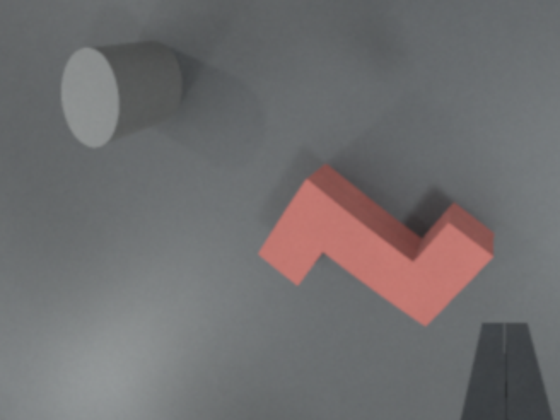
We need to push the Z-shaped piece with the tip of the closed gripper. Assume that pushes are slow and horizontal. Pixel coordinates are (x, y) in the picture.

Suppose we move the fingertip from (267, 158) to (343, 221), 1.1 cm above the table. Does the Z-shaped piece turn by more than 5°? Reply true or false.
false

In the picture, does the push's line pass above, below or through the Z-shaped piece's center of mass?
Through it

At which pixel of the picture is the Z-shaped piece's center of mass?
(373, 245)

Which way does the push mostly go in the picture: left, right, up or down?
right
